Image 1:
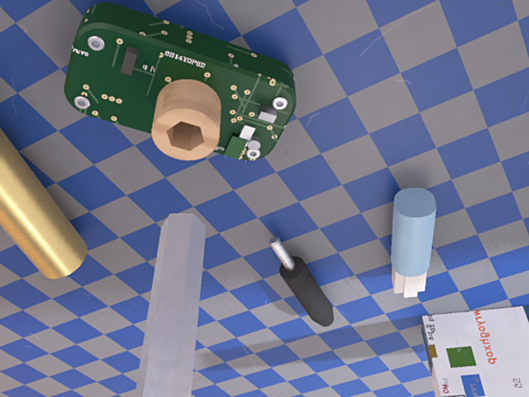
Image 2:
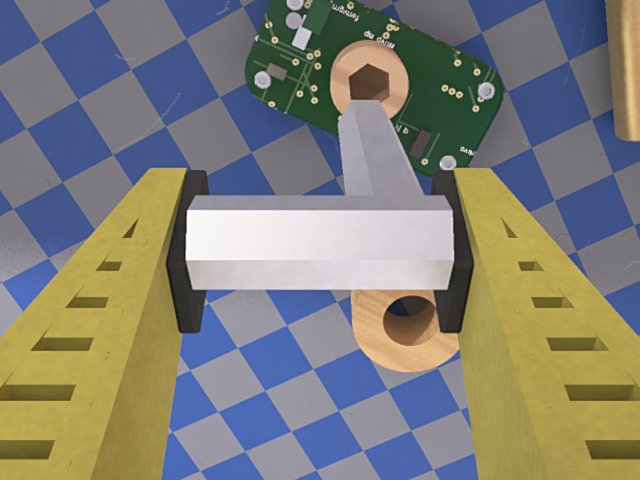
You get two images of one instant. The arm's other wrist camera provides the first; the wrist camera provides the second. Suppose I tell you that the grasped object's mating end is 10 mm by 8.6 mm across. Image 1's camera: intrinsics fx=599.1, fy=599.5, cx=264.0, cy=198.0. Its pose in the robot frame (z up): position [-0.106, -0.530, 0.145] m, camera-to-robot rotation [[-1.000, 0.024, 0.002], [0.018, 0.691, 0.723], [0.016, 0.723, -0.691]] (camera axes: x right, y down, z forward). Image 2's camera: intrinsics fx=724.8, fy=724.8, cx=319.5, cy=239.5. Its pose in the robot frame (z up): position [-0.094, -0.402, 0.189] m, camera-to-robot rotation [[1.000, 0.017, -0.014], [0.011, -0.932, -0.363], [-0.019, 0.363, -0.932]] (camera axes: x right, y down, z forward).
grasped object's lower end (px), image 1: [184, 224]
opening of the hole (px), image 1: [185, 136]
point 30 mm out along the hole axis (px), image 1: [175, 223]
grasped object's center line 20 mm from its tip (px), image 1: [174, 300]
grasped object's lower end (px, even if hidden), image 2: [364, 123]
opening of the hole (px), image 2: [369, 86]
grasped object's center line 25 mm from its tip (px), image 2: [374, 156]
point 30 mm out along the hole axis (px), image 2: [376, 113]
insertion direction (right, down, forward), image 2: [0.02, -0.36, 0.93]
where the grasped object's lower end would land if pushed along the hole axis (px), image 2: [359, 93]
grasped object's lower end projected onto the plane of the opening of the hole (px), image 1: [193, 131]
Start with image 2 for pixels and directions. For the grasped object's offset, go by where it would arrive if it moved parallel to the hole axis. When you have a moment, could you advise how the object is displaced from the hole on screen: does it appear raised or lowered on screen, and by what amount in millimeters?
Lowered, 1.5 mm
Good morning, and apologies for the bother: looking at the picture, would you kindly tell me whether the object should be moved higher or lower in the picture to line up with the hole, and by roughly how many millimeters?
Higher, by 1.5 mm
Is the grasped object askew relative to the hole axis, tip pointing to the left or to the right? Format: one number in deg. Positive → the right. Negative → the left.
-1.1
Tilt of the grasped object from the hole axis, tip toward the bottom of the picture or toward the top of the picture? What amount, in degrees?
down, 0.5°
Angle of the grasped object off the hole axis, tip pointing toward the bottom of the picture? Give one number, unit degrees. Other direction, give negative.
0.5
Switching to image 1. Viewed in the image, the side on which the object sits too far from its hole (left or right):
Right
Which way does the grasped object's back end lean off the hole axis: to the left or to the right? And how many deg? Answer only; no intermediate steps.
left, 1.0°
